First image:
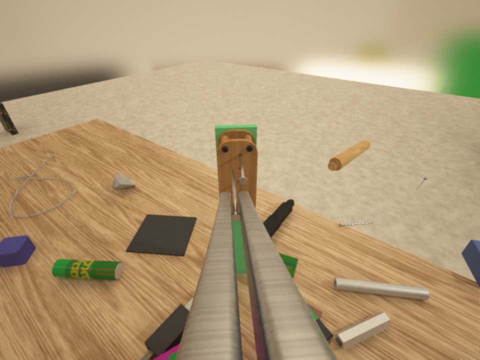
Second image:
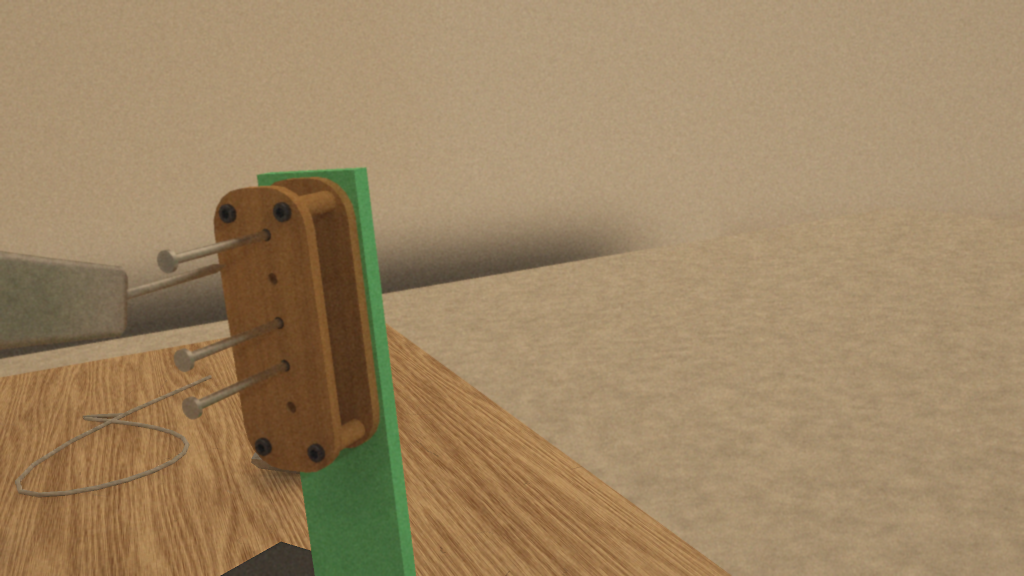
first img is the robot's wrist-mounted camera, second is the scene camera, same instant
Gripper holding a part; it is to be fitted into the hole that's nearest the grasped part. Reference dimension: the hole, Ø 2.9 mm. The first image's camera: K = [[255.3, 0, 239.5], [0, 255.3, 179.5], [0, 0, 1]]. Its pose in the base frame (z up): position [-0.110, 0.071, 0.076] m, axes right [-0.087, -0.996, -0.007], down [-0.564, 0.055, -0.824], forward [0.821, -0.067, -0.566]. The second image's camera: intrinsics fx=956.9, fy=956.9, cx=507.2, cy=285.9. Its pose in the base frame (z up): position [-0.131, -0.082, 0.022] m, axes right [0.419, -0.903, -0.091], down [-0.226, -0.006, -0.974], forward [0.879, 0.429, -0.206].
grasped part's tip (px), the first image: [233, 169]
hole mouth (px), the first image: [240, 168]
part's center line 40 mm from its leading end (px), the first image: [235, 210]
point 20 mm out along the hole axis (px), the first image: [242, 185]
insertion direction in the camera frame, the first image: [-0.05, -0.57, 0.82]
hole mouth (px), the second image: [272, 279]
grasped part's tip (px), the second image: [225, 265]
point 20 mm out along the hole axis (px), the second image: [208, 300]
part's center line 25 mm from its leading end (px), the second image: [135, 291]
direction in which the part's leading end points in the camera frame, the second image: [0.45, -0.23, 0.86]
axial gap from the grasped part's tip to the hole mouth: 8 mm
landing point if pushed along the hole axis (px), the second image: [251, 257]
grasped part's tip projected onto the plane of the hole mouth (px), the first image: [232, 162]
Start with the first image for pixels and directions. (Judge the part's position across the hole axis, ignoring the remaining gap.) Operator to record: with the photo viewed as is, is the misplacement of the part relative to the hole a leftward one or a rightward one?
Leftward
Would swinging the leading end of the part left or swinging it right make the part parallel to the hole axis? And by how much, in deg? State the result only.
0°
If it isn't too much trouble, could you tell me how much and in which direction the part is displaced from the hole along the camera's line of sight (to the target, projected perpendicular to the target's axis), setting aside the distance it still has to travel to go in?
5 mm toward the camera
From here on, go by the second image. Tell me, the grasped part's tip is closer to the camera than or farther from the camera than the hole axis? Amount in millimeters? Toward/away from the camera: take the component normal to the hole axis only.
farther, 4 mm
